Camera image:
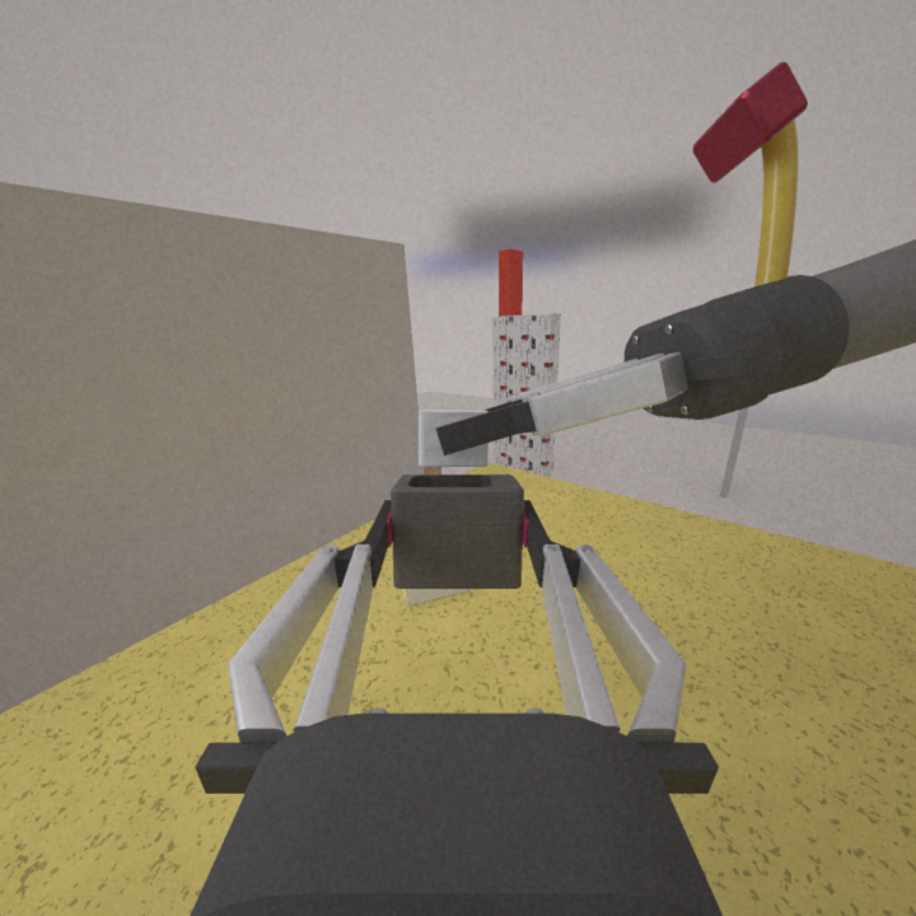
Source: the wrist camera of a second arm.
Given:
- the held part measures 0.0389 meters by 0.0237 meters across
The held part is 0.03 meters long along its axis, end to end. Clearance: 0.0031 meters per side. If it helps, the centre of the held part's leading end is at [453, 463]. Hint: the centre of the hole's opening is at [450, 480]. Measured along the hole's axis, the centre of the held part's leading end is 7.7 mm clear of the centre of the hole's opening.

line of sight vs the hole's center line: 77°
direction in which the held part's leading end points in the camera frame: [-0.01, 0.99, 0.16]
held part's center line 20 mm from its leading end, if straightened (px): [453, 428]
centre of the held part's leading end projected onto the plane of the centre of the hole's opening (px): [453, 476]
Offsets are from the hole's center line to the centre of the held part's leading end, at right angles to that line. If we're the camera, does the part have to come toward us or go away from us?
toward us
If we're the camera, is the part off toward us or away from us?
away from us
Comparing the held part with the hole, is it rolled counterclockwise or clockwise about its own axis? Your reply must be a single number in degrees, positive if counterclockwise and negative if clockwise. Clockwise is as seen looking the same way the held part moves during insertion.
1
